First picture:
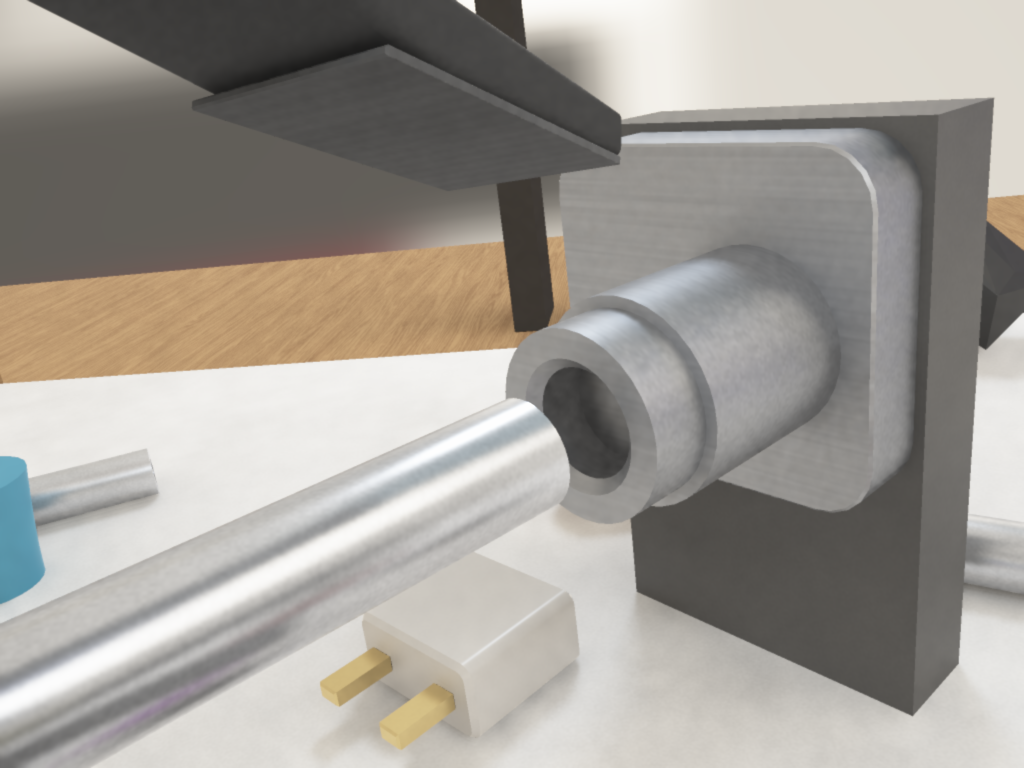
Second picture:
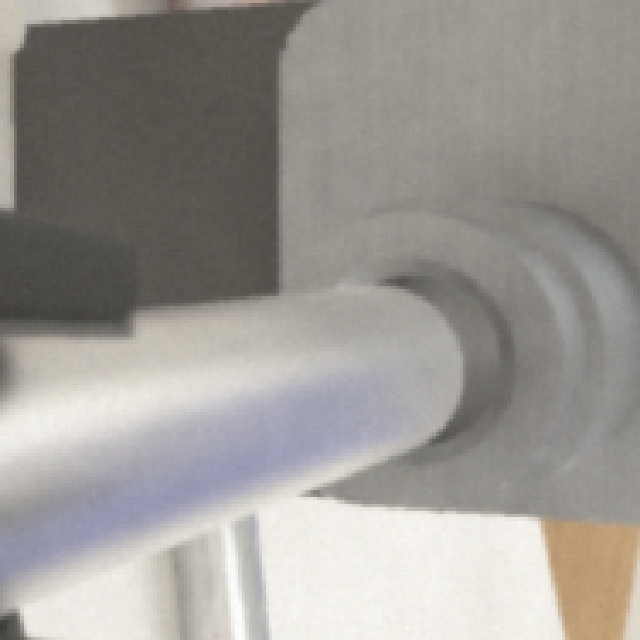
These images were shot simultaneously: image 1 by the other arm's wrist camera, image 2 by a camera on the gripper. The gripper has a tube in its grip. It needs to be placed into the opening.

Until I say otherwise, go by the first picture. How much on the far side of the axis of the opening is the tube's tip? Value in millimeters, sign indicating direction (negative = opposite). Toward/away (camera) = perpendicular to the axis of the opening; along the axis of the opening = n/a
0
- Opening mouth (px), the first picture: [575, 427]
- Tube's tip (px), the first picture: [527, 453]
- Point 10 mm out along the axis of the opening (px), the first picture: [529, 451]
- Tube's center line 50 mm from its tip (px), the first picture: [215, 610]
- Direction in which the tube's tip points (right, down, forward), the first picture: [0.73, -0.32, 0.60]
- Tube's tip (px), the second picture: [377, 369]
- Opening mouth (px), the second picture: [408, 361]
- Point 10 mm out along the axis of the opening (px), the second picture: [381, 368]
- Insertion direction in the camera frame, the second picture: [0.52, -0.03, 0.85]
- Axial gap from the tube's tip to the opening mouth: 11 mm
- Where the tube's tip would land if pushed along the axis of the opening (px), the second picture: [406, 362]
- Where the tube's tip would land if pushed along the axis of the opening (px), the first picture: [576, 429]
